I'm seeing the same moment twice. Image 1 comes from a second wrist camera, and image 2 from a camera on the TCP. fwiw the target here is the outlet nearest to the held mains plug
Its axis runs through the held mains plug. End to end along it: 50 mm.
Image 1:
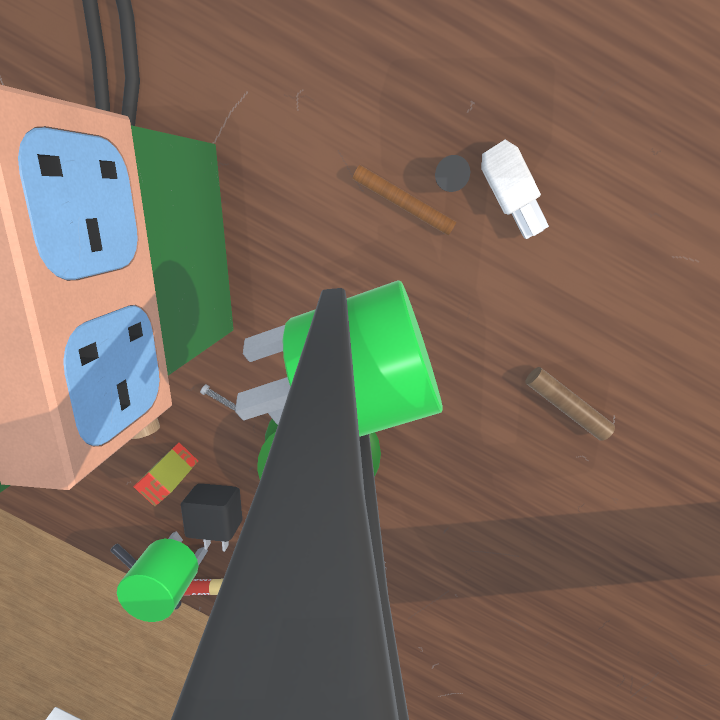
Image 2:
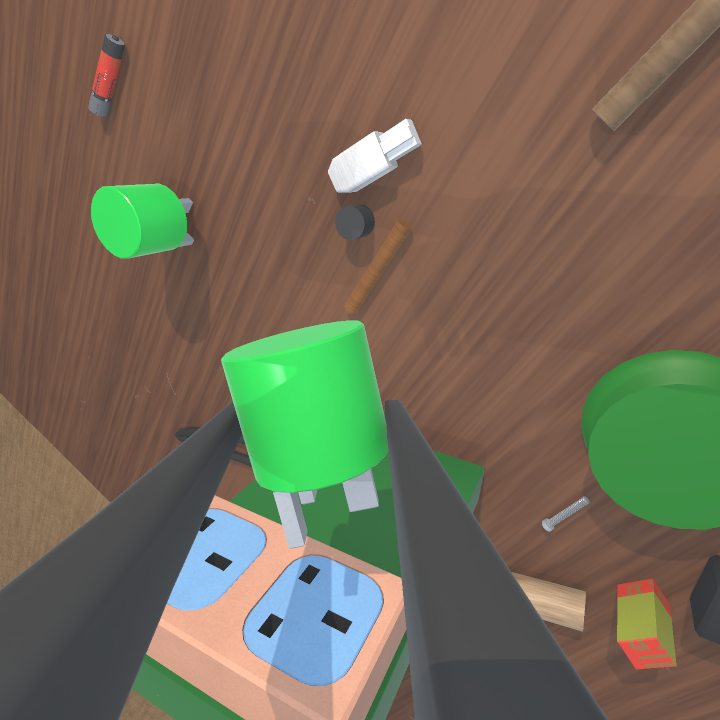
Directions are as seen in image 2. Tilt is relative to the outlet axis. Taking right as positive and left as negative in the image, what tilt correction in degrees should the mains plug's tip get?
-15°

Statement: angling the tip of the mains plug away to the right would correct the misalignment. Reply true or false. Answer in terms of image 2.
false

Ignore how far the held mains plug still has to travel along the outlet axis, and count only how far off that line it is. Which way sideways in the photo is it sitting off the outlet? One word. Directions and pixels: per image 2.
right

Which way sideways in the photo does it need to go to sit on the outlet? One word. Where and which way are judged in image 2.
left

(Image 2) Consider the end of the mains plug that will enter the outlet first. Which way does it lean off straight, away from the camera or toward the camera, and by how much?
Toward the camera, 13°

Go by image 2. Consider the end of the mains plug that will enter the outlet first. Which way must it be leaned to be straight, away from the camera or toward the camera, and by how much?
Away from the camera, 13°

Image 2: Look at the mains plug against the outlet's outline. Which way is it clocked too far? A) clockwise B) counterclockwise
B

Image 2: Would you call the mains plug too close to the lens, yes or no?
Yes

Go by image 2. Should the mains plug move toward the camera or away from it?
away

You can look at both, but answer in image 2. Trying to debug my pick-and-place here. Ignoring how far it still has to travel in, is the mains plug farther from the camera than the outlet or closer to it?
Closer
